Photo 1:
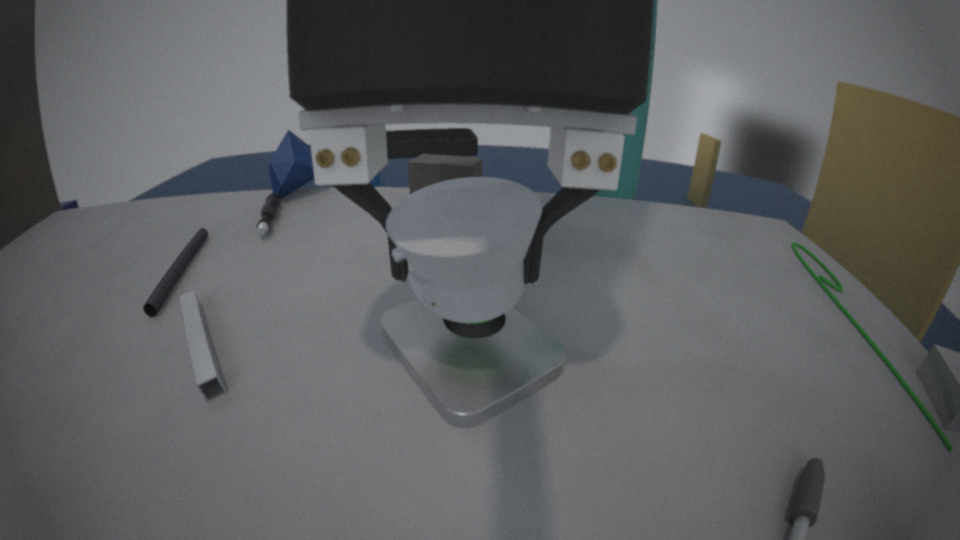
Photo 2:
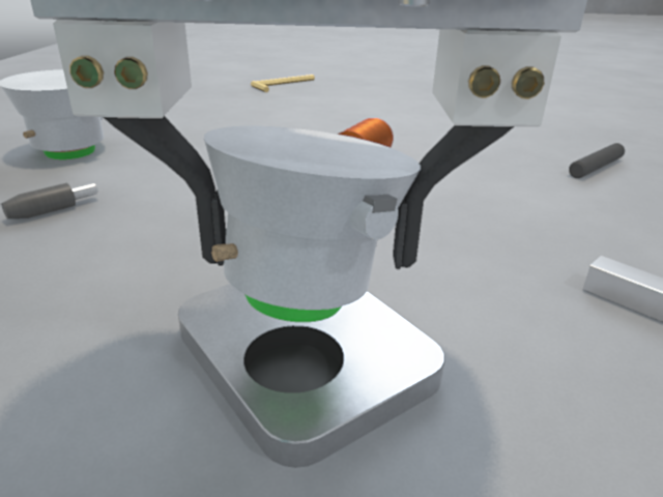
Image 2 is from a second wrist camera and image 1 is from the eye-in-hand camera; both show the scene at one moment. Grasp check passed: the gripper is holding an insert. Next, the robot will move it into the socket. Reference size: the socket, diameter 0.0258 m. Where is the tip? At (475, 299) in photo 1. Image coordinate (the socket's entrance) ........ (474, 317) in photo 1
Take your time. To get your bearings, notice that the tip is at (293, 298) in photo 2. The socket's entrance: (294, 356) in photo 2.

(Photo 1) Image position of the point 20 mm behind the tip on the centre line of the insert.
(469, 256)
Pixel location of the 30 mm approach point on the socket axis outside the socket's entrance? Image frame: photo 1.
(475, 252)
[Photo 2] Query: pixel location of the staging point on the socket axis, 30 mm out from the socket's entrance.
(292, 254)
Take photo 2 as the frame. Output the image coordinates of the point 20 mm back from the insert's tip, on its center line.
(303, 224)
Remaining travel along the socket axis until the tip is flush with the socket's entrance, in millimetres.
14 mm
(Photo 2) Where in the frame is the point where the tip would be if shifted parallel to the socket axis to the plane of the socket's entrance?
(294, 340)
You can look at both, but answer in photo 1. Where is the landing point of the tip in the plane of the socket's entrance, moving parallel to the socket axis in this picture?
(475, 327)
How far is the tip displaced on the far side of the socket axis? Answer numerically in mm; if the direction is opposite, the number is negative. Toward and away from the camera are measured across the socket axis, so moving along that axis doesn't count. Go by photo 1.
-6
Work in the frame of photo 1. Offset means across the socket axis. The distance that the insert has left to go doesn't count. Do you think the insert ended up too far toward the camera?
Yes
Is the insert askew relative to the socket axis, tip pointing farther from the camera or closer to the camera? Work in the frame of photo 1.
Farther
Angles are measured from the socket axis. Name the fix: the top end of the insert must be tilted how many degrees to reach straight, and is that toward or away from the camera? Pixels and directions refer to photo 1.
8 degrees away from the camera
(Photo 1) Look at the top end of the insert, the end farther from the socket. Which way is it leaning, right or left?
Left
